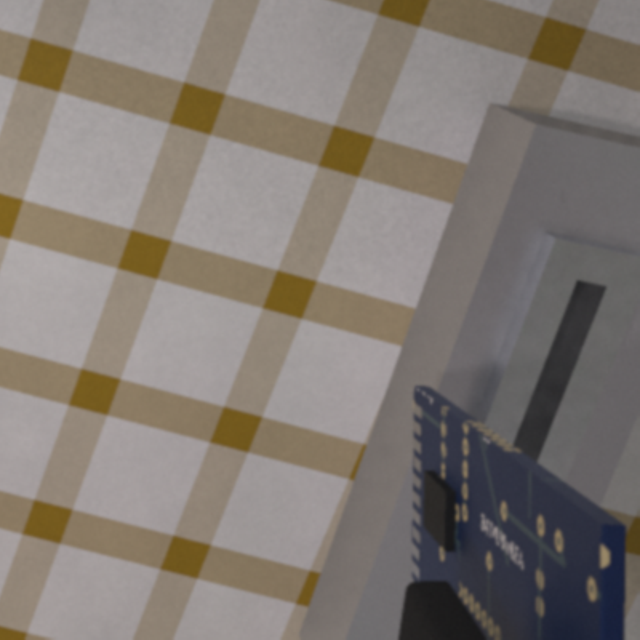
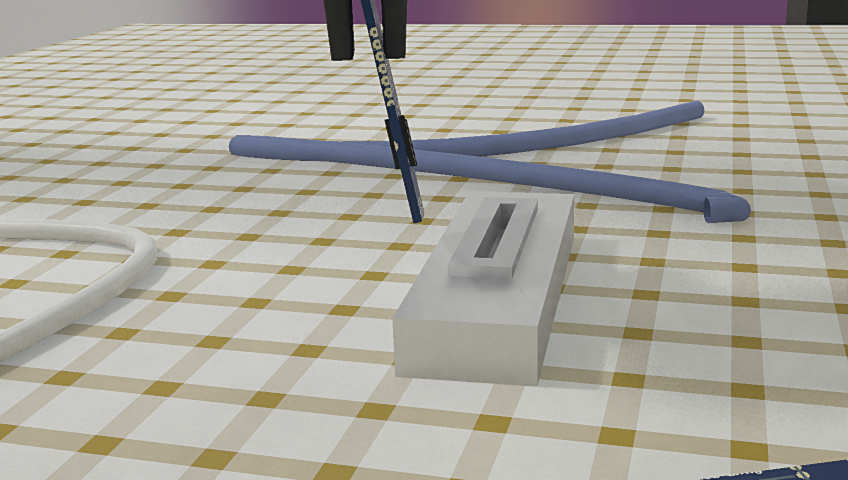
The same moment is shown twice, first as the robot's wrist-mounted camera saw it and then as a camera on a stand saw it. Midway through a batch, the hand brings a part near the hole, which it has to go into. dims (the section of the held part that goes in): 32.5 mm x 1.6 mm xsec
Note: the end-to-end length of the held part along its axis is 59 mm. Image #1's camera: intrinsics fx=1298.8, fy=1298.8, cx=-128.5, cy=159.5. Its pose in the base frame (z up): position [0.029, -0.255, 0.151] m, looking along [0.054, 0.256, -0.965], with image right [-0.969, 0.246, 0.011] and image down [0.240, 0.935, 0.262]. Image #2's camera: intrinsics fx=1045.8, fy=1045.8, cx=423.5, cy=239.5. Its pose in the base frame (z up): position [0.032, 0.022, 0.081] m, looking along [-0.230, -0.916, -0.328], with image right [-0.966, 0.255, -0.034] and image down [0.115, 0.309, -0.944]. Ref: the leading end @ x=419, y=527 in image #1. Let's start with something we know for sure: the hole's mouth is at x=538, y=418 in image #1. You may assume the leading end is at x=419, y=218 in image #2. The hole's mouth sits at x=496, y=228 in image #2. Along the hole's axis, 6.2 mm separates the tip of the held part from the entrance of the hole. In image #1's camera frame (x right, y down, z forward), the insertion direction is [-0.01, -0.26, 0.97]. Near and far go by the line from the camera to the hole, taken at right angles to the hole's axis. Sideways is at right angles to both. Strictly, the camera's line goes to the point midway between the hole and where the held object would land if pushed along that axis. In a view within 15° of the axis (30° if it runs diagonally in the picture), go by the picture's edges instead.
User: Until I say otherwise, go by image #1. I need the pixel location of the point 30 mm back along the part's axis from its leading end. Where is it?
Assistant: x=494, y=616
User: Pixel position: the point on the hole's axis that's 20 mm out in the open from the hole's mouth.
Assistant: x=637, y=507
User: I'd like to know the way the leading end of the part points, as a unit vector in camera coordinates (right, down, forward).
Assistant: [0.18, 0.00, 0.98]
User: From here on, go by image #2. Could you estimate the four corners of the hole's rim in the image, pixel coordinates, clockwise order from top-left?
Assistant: x=500, y=203, x=516, y=203, x=492, y=258, x=473, y=257
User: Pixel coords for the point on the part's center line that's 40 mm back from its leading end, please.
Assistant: x=371, y=12
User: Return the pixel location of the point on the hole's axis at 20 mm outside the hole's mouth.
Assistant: x=495, y=132
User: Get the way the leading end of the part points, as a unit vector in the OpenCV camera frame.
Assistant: [0.23, 0.97, 0.06]
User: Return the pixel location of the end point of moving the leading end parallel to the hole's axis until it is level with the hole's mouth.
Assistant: x=420, y=248
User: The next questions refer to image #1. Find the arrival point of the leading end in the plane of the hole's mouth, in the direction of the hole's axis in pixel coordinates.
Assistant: x=397, y=499
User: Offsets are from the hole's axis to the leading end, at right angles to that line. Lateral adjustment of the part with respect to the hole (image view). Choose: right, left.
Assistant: Right
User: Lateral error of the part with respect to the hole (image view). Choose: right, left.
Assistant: Left
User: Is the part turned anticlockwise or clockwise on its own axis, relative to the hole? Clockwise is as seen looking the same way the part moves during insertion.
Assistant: Anticlockwise
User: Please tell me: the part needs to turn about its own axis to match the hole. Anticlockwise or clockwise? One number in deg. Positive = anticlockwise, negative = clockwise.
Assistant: -13.4
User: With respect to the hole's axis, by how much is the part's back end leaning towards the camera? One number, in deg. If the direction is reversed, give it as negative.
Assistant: +18.9
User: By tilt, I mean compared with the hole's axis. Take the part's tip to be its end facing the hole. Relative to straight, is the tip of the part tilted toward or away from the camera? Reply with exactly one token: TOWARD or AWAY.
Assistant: AWAY
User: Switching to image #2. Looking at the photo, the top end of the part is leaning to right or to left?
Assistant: left
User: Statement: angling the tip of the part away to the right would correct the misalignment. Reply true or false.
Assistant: false
